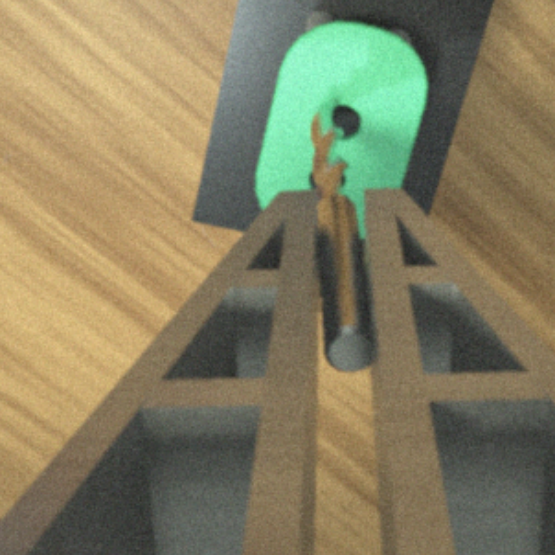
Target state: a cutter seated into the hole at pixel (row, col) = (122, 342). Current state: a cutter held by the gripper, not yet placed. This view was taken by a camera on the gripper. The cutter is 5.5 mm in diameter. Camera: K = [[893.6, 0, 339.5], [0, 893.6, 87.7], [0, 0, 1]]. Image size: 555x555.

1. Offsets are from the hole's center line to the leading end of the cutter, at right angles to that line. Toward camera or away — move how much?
3.1 mm away from the camera.

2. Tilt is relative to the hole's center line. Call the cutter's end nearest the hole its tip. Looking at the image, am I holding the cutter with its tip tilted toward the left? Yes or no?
Yes

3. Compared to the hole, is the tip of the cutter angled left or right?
Left.

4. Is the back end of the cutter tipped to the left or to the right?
right

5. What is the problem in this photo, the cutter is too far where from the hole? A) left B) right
A
